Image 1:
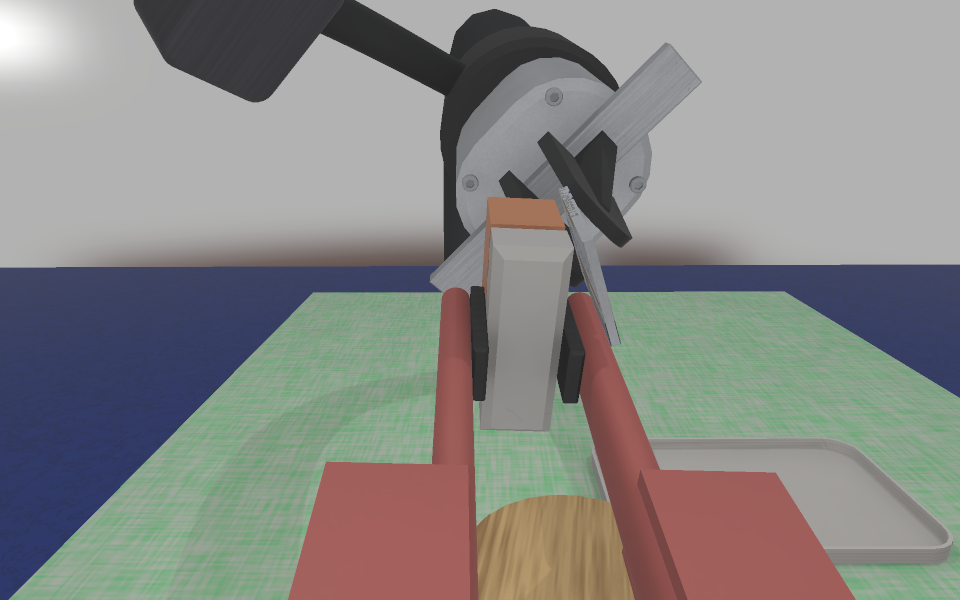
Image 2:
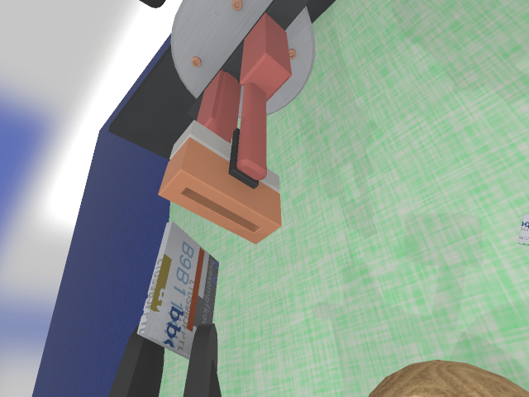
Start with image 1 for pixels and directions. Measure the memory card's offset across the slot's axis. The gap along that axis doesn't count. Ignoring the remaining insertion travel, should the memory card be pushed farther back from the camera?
No.
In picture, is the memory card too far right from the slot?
Yes
